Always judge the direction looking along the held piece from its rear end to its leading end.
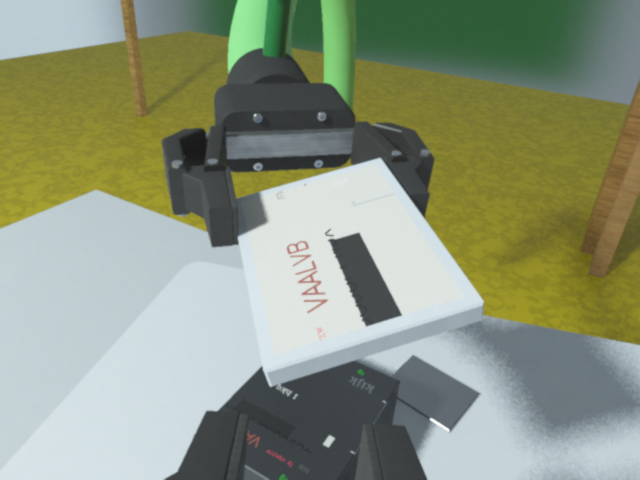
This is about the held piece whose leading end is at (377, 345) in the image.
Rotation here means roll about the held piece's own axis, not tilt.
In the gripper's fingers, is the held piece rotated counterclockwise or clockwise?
Clockwise

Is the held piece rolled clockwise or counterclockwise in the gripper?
Clockwise
